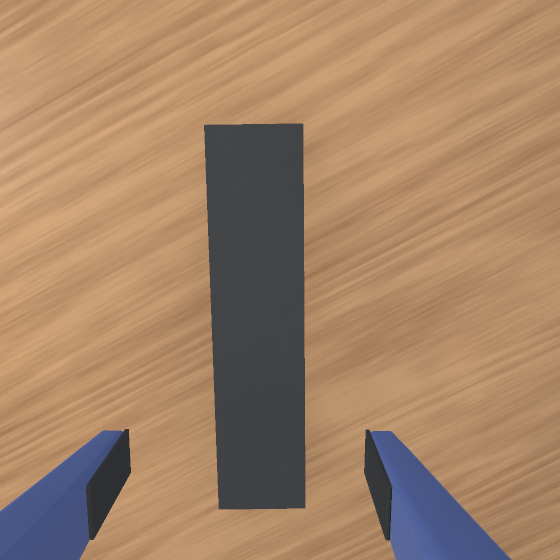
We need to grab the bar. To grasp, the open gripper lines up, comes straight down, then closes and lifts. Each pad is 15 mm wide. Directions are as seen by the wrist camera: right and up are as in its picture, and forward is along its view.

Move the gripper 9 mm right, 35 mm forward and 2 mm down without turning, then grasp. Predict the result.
The fingers miss it, and close on air.

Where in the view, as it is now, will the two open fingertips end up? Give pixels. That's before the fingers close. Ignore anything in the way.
[181, 423] and [372, 423]

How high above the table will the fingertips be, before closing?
25 mm
